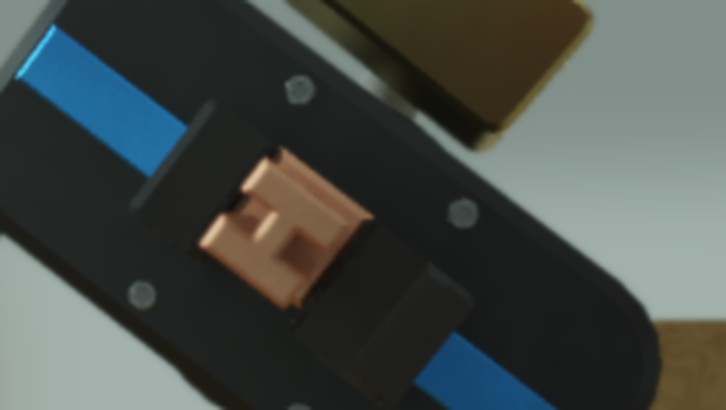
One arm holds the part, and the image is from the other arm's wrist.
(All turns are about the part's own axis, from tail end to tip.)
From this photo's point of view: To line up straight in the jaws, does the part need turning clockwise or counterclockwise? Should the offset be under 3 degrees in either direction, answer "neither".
neither
